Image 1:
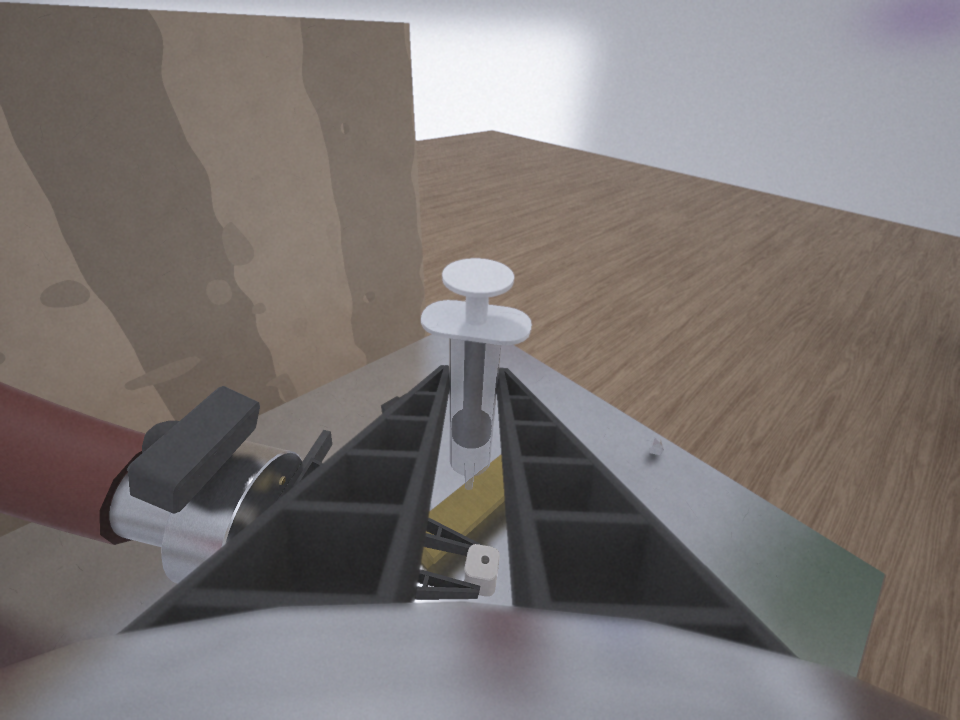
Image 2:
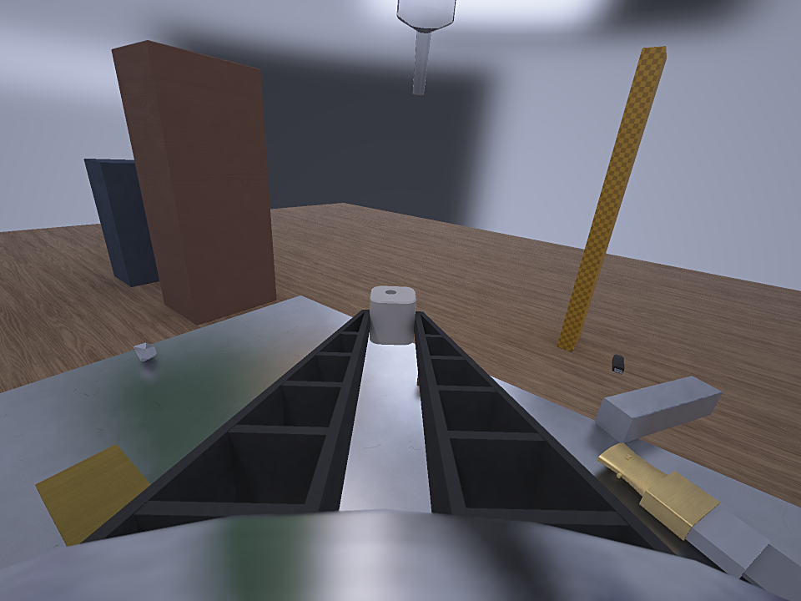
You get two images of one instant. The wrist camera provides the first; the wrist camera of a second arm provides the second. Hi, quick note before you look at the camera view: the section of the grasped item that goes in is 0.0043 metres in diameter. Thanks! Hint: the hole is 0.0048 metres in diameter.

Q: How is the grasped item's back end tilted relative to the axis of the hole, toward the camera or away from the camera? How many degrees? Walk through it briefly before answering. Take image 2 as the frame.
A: If it were straight, the grasped item would be seen about 98° from end-on
It's seen about 99° from end-on
Its back end leans 99 - 98 = 1° away from the camera, so its tip points toward the camera
=> Away, 1 degree
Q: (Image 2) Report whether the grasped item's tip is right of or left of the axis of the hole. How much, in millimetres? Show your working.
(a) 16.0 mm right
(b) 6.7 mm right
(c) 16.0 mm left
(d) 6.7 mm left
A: Tip at (418, 94), hole at (390, 292)
Gap along the axis ≈ 70.2 mm
Pushed straight in, it lands at (407, 301)
Its miss has a component of 16.7 px right
Scale that way ≈ 2.49 px/mm
Offset = 16.7 / 2.49 = 6.7 mm
=> b
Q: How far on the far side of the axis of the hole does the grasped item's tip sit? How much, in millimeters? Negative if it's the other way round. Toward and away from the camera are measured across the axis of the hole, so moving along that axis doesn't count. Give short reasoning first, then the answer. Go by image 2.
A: Image 2: tip at (418, 94), hole at (390, 292)
Image 1: tip at (468, 486), hole at (485, 559)
Let g be the gap along the axis, d the offset away from image 2's camera, and s the offset to the right in image 2
s ≈ 6.7 mm
In image 2 it looks 61.7 mm out along the axis: 0.93 g + 0.37 d - 0.01 s = 61.7
In image 1 it looks -9.7 mm across the axis (right is positive): 1.0 d - 0.1 s = -9.7
Solving: g = 70.0 mm, d = -9.0 mm
=> -9.0
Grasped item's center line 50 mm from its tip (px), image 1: (472, 405)
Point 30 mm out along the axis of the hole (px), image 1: (487, 528)
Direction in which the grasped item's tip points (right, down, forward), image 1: [-0.04, 0.77, 0.63]
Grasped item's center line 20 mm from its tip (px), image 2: (425, 14)
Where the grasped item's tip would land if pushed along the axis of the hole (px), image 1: (466, 568)
